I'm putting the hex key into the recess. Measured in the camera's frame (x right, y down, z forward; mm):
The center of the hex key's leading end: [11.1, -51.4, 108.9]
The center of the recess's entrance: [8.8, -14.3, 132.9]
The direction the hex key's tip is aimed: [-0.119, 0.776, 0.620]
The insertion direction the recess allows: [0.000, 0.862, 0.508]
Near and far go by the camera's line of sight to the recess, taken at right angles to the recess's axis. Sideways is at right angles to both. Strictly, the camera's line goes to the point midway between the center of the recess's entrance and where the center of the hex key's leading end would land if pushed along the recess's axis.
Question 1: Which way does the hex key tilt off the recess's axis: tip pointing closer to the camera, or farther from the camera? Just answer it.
farther

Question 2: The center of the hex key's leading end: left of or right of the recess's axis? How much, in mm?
2 mm right

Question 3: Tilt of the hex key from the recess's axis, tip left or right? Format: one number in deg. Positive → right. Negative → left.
-7

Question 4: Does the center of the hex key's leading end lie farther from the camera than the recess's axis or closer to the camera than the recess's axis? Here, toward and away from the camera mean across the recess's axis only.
closer
